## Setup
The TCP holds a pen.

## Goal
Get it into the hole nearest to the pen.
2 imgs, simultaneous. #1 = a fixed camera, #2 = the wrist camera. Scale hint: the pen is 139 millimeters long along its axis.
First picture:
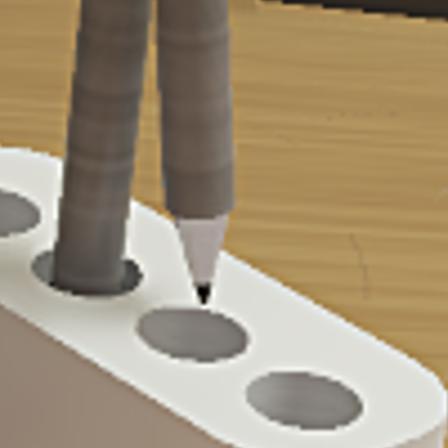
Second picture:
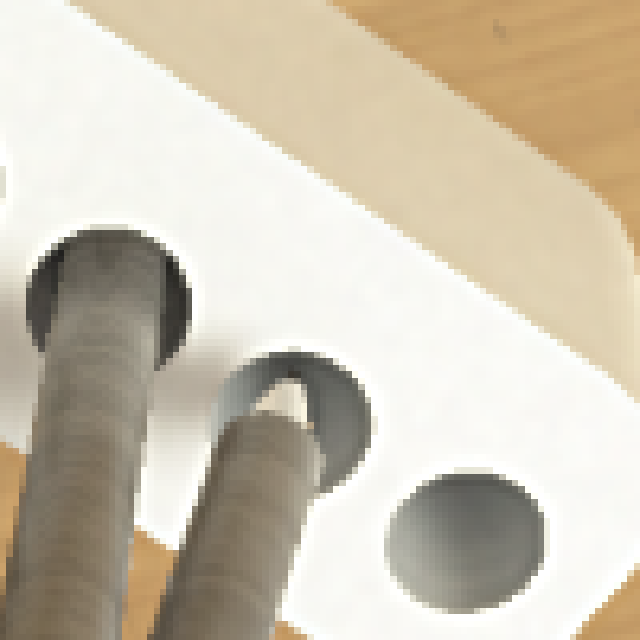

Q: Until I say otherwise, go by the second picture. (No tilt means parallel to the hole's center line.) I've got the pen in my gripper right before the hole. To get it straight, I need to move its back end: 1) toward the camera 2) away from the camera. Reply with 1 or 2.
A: 1

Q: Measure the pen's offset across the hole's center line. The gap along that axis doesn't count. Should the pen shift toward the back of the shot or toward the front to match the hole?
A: Toward the back

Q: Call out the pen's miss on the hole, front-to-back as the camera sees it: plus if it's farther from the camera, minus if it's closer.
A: -5.0 mm

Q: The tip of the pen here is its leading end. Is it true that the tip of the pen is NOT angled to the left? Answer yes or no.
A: yes

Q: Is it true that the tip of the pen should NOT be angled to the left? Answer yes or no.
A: no
